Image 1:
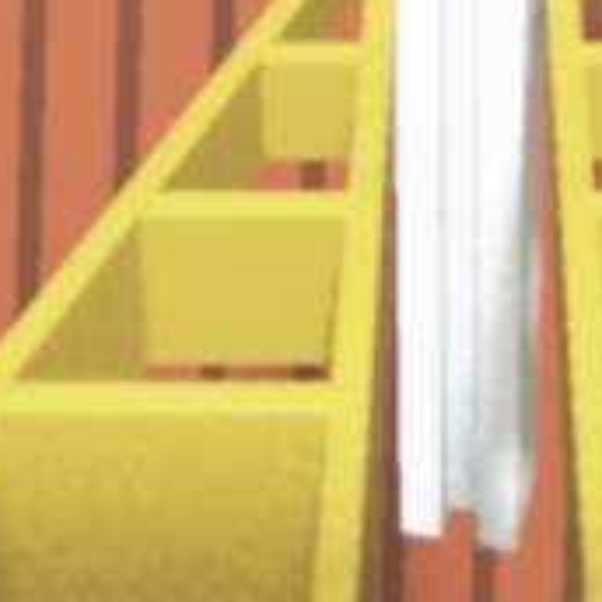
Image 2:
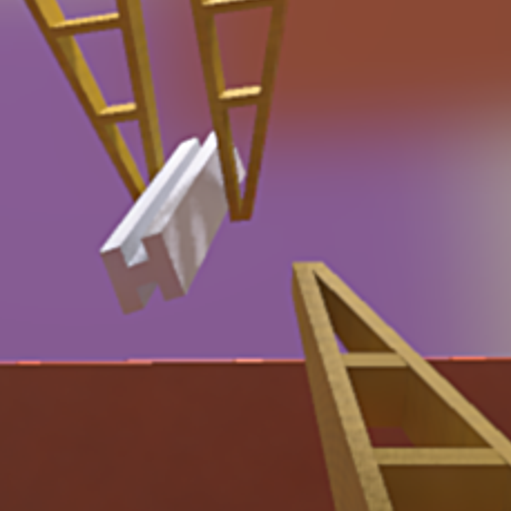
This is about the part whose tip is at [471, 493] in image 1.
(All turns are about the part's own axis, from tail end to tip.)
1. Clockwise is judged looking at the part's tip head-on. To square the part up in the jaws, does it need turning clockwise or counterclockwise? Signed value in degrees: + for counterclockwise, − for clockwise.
-12.0
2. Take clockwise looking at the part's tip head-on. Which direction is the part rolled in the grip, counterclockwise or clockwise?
Counterclockwise
